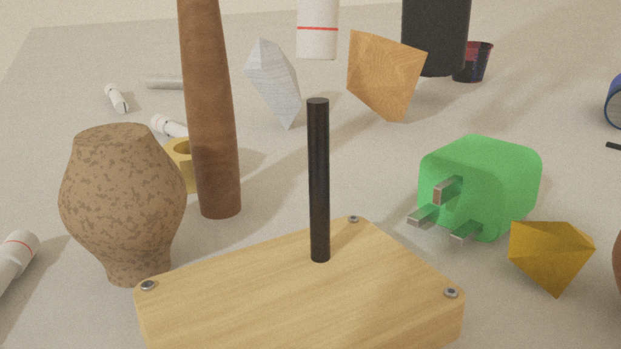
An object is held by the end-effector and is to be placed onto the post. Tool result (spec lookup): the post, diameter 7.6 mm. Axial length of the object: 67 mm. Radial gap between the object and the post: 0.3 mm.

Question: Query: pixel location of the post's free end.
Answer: [317, 100]
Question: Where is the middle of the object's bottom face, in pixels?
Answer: [316, 59]
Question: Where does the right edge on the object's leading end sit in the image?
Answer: [336, 59]
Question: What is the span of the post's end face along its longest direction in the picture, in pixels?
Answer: 23 px
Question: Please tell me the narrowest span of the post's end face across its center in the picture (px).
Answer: 6 px
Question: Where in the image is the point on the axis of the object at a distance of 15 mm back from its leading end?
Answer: [318, 9]
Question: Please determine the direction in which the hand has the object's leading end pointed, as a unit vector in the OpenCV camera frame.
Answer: [-0.04, 0.96, 0.27]
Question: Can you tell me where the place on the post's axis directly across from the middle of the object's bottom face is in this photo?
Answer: [317, 60]
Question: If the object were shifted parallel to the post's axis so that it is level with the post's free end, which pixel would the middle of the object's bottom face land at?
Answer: [317, 98]
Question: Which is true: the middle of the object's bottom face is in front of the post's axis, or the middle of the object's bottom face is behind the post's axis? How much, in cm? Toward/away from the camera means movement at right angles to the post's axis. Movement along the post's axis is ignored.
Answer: behind, 0.16 cm
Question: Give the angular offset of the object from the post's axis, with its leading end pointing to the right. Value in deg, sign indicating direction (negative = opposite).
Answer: -3.4
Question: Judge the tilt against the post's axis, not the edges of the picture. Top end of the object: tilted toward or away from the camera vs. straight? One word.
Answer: away
